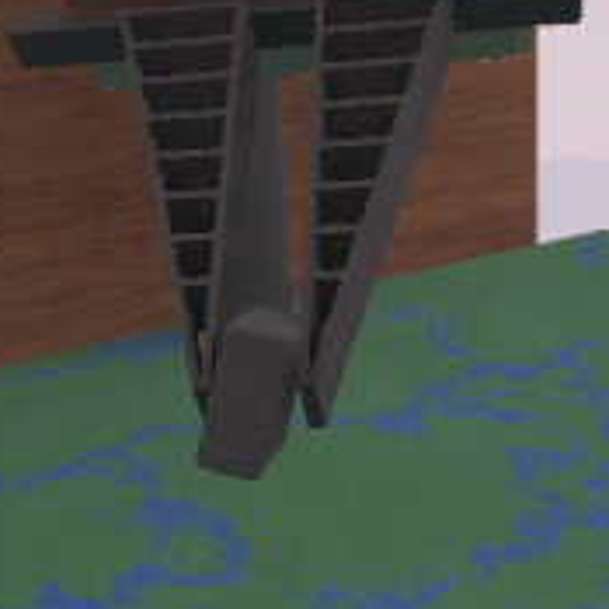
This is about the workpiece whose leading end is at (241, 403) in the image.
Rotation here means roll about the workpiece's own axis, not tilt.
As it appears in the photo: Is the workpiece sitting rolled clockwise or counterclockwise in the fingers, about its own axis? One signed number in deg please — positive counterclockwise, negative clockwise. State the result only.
-16
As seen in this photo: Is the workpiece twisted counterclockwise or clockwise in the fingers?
Clockwise
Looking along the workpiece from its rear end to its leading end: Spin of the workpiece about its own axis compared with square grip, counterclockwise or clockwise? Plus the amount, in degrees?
Counterclockwise, 16°
